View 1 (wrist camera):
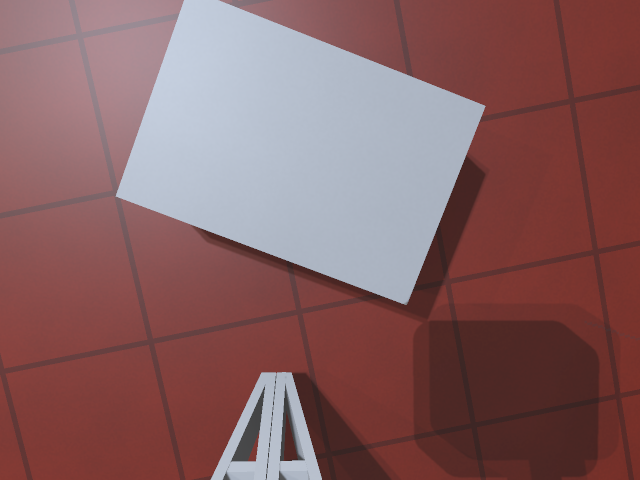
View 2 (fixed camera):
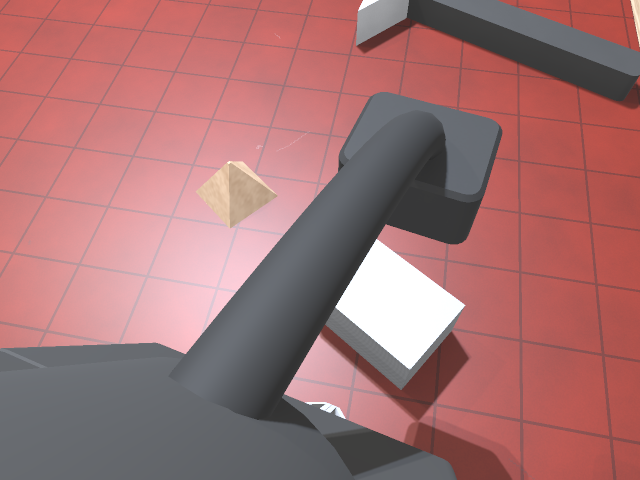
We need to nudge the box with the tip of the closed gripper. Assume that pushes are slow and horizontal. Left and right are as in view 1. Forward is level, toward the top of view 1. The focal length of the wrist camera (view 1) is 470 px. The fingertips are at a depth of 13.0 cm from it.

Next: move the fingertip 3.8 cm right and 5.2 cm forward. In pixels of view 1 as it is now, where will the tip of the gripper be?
(415, 195)

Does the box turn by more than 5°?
Yes

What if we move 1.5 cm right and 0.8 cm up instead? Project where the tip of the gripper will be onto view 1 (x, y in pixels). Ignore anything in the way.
(332, 397)
